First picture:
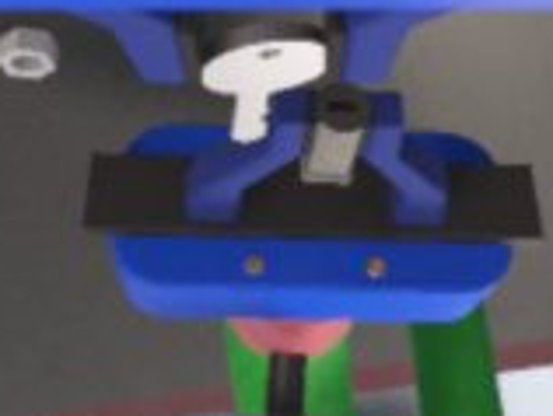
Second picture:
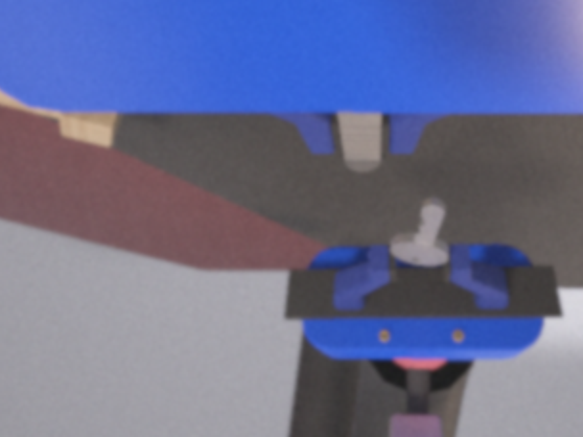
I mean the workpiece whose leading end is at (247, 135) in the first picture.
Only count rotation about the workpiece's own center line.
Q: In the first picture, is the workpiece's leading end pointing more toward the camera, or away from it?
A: Away
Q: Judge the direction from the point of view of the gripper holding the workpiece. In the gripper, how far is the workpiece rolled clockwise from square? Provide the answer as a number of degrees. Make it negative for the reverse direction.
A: -9.7
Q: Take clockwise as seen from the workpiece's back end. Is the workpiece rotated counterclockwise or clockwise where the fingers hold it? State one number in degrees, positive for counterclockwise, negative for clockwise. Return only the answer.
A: 9.7
